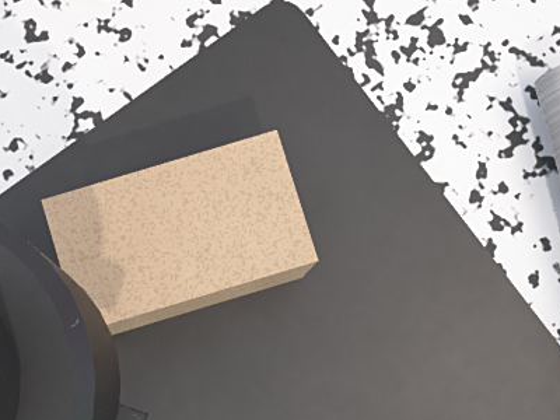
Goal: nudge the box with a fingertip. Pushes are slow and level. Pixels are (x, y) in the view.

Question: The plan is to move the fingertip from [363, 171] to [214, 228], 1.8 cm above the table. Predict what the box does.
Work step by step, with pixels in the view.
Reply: In the view, it goes mostly left.
The center of mass is at [180, 241].
The push's line passes through the center of mass.
Pushing left, through the center of mass, slides it with almost no turn.
Answer: It slides along with almost no turn.
